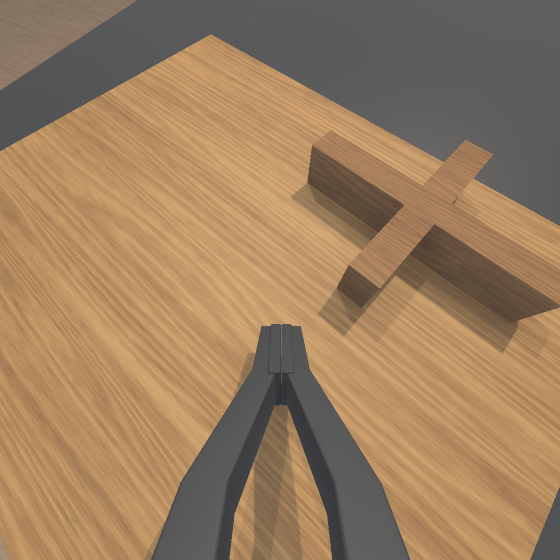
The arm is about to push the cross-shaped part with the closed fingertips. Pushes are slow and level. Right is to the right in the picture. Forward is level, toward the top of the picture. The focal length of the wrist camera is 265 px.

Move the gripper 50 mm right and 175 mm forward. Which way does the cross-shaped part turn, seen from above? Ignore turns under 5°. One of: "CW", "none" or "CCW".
CW

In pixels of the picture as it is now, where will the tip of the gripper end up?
(341, 121)

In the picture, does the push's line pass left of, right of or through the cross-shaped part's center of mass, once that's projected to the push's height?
Left of it

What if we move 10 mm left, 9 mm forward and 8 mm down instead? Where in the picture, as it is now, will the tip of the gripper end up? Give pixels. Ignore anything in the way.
(264, 327)

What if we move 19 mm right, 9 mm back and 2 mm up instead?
(317, 357)

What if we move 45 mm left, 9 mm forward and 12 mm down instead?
(206, 328)
